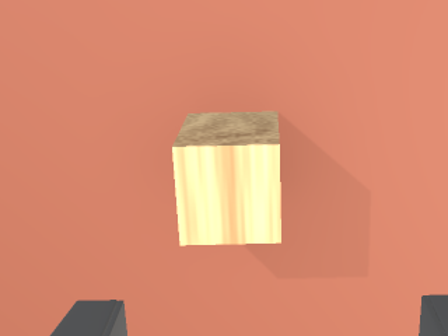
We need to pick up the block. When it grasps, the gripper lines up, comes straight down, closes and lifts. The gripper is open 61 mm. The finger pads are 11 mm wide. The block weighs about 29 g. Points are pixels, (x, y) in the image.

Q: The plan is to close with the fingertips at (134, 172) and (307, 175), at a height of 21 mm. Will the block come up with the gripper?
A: Yes
